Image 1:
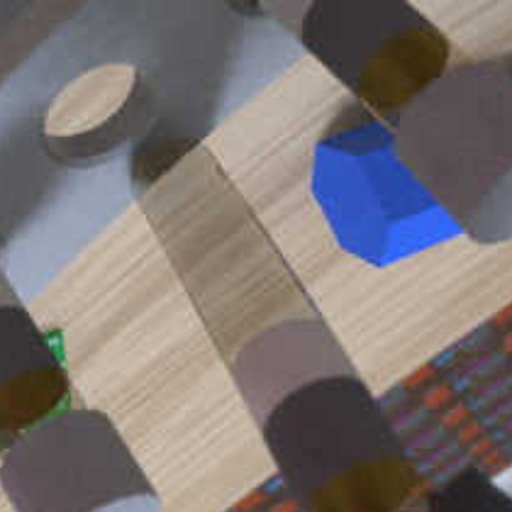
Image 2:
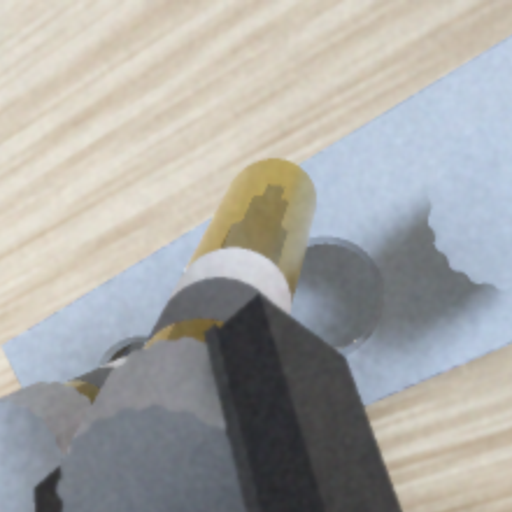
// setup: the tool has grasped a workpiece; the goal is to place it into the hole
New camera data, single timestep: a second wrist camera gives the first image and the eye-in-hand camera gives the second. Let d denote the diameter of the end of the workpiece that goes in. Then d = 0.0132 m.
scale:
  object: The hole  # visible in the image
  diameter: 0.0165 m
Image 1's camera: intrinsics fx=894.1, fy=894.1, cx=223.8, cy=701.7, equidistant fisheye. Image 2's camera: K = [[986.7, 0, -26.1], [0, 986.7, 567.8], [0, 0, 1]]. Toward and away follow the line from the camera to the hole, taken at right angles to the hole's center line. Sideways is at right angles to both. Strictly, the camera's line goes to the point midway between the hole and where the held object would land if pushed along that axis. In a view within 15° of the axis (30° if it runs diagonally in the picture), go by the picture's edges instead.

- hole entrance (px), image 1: (104, 116)
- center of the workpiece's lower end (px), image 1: (171, 172)
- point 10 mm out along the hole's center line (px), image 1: (139, 158)
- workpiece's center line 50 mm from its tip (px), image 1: (307, 399)
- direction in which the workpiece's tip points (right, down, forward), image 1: [-0.34, -0.87, 0.36]
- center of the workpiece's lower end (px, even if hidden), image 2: (270, 203)
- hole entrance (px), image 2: (318, 300)
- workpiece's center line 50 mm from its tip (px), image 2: (222, 328)
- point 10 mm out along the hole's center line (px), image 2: (303, 309)
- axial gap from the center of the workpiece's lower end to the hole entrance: 2.9 mm
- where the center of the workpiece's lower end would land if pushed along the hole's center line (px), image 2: (275, 202)
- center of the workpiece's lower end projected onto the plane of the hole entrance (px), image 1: (162, 161)
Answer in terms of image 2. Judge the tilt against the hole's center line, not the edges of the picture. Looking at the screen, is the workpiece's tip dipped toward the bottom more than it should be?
No
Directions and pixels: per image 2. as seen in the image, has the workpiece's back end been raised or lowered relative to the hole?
it's been lowered.
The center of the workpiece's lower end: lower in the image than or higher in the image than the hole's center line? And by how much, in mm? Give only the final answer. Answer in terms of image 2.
higher, 13.8 mm
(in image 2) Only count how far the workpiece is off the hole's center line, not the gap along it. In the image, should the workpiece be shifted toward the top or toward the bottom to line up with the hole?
Toward the bottom
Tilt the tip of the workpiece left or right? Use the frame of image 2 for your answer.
Right
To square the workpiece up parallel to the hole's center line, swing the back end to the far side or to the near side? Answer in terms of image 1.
far side
